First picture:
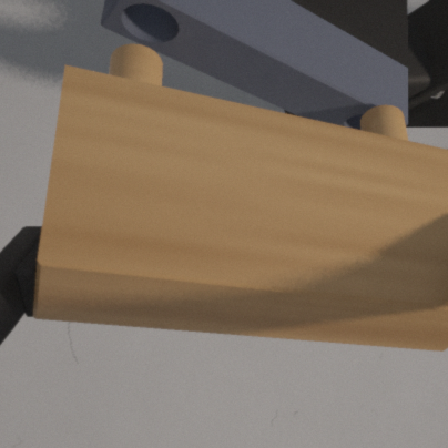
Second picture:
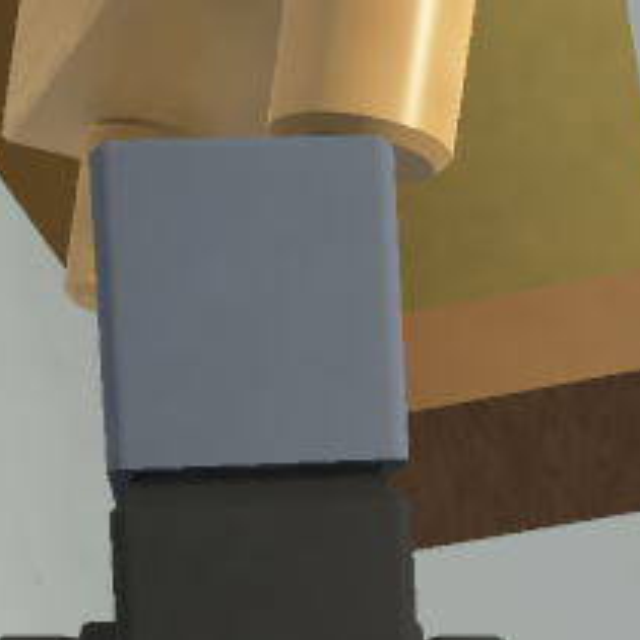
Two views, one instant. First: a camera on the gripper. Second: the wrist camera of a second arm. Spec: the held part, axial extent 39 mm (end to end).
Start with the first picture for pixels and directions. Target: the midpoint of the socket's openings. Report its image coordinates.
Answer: (270, 81)
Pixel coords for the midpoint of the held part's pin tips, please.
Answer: (268, 91)
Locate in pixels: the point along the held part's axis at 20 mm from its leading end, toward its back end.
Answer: (274, 196)
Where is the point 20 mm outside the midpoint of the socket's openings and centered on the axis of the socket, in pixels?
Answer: (260, 195)
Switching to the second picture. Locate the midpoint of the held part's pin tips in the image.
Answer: (214, 250)
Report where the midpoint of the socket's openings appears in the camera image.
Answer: (218, 288)
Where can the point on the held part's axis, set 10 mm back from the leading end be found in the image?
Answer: (242, 51)
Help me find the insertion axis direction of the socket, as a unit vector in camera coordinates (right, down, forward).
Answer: [0.05, 1.00, 0.05]
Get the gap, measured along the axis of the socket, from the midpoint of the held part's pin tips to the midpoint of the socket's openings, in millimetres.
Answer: 1.9
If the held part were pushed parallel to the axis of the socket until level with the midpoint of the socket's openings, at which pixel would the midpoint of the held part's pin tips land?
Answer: (216, 288)
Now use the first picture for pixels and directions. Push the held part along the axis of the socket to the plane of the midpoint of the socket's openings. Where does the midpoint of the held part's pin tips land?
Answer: (269, 81)
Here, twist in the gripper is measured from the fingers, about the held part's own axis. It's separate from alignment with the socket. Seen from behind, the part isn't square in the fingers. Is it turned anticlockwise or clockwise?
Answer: clockwise
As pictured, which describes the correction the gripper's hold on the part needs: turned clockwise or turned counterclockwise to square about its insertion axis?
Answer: It needs to be turned counterclockwise.
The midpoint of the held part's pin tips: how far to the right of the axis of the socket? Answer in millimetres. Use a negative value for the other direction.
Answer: -0.1
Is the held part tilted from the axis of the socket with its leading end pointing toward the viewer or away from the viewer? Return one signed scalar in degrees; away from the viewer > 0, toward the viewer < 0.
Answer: 9
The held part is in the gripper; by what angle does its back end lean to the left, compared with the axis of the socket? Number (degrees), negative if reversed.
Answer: -6
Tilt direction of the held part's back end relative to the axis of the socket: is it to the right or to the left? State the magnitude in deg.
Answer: 6° right
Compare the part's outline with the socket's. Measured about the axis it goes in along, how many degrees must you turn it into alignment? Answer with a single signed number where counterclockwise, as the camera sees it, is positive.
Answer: -14 degrees
